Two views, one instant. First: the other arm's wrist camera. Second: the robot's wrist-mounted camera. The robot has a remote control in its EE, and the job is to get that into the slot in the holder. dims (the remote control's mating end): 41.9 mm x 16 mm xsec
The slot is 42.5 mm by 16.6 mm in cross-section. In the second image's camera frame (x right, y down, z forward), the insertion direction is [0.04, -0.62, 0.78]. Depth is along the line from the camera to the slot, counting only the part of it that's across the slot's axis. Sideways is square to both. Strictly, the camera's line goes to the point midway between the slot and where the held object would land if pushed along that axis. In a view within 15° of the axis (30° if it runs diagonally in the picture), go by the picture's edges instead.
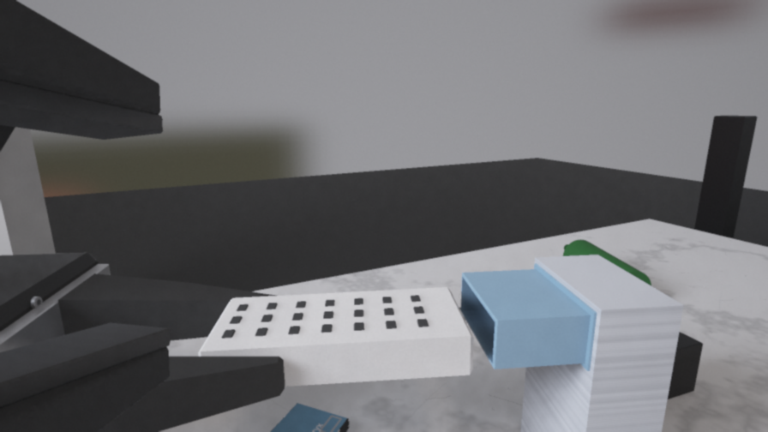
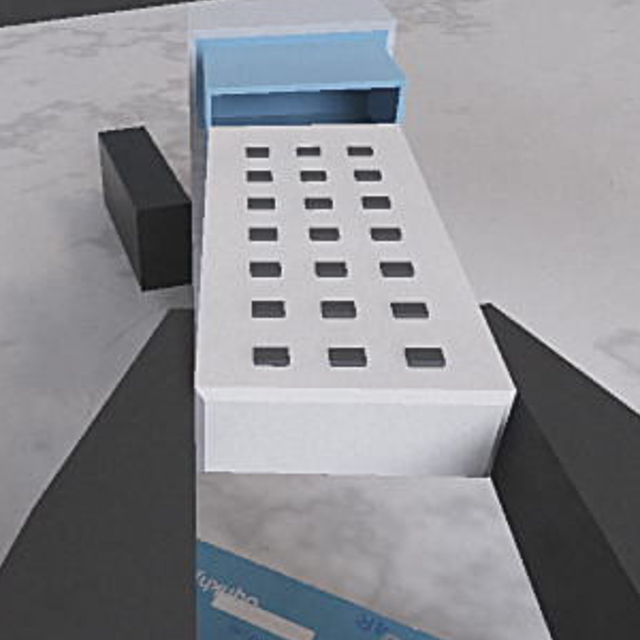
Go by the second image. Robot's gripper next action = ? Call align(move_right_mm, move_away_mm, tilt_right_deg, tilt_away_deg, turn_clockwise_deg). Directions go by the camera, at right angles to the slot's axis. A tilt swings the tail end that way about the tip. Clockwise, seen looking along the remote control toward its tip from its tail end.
align(2.4, -4.3, 2, 0, -1)
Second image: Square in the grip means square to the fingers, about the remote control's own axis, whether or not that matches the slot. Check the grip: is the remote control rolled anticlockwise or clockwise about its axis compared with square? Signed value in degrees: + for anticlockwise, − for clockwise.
0
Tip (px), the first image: x=460, y=326
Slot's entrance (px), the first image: x=475, y=315
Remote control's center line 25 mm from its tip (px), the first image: x=399, y=329
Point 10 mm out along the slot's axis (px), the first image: x=451, y=317
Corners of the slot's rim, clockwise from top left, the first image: x=462, y=276, x=495, y=322, x=492, y=364, x=461, y=310
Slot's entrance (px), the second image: x=302, y=127
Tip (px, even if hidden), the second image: x=300, y=157
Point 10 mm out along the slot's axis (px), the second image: x=307, y=143
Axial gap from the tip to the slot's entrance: 6 mm
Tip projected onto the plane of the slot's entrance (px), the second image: x=297, y=148
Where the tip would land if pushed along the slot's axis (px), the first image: x=474, y=325
